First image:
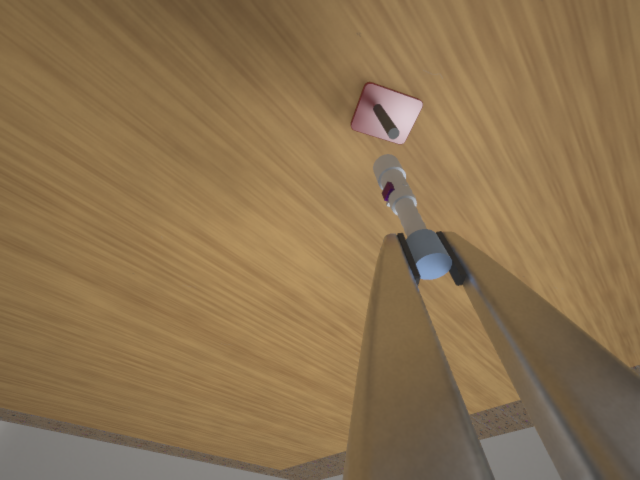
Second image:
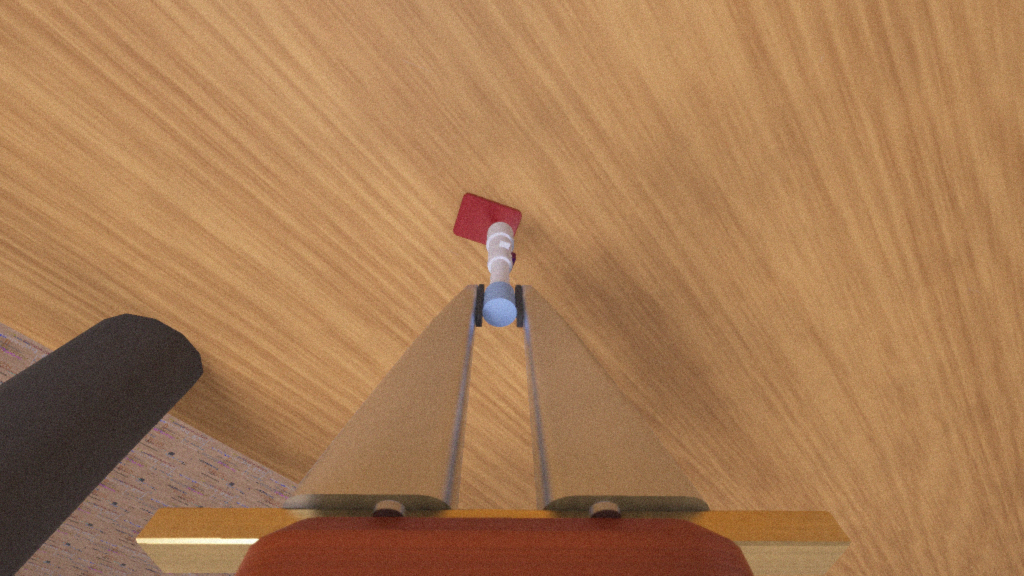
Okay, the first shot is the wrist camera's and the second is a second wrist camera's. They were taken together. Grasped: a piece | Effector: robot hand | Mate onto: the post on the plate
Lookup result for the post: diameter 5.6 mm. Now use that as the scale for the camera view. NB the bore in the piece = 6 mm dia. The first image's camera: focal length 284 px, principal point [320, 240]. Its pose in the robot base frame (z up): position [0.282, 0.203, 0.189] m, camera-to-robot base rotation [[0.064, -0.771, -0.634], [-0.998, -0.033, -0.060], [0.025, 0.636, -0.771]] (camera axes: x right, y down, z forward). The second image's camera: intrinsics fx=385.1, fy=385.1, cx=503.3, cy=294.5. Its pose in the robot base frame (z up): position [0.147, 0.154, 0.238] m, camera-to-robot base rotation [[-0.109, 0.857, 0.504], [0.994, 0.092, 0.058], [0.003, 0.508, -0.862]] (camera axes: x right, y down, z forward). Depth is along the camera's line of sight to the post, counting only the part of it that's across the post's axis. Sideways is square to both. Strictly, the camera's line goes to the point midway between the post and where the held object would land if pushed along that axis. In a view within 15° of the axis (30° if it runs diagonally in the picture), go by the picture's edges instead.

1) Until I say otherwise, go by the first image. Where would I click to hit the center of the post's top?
[393, 133]
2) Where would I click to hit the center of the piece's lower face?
[385, 166]
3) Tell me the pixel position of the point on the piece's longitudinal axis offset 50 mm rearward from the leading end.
[412, 222]
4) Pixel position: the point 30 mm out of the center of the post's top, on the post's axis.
[410, 159]
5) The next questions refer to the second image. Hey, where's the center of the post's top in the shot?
[495, 260]
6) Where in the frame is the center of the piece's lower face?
[500, 234]
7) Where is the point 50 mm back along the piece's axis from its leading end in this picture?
[499, 280]
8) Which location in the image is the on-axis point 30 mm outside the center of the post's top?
[494, 287]
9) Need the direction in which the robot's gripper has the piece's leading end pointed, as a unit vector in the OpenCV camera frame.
[0.00, -0.51, 0.86]
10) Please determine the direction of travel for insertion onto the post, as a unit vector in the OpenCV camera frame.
[0.00, -0.51, 0.86]
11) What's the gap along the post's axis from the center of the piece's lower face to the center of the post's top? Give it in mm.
2.3 mm
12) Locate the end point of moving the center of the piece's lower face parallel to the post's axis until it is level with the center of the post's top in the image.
[500, 232]
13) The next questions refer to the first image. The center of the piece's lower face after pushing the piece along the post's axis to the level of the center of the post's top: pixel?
[384, 164]
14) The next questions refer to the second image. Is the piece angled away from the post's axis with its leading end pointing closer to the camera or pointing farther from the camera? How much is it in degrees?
0 degrees
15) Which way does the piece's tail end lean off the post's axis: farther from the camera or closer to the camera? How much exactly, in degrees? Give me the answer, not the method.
0 degrees
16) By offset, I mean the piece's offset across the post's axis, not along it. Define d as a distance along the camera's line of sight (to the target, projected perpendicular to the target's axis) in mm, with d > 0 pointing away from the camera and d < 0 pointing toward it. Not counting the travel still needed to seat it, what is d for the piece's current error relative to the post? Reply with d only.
-16.0
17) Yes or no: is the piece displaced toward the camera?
Yes
